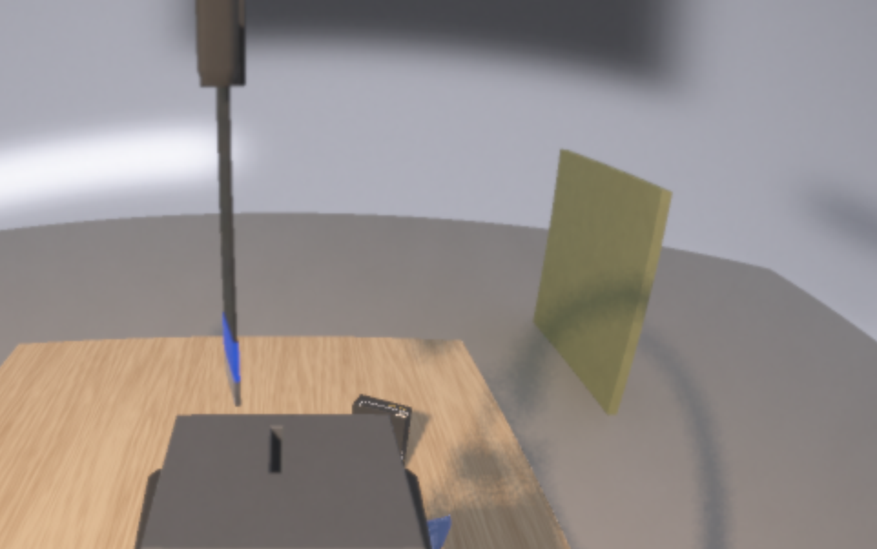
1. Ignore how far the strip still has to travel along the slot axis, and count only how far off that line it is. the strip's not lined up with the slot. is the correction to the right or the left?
to the right

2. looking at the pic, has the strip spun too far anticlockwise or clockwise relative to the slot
anticlockwise

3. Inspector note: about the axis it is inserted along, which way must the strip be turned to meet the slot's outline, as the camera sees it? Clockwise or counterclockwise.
clockwise

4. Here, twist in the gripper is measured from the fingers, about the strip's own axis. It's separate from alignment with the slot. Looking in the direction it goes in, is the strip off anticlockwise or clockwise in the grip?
anticlockwise
